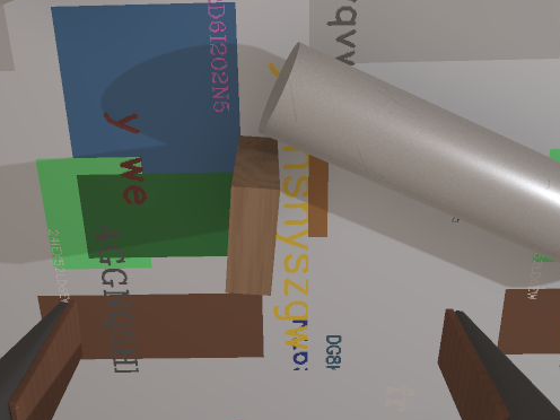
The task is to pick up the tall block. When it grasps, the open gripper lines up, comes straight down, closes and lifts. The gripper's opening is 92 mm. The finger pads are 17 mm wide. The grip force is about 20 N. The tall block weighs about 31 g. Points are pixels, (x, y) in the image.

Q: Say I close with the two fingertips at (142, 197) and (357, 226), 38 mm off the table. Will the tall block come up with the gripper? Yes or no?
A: Yes
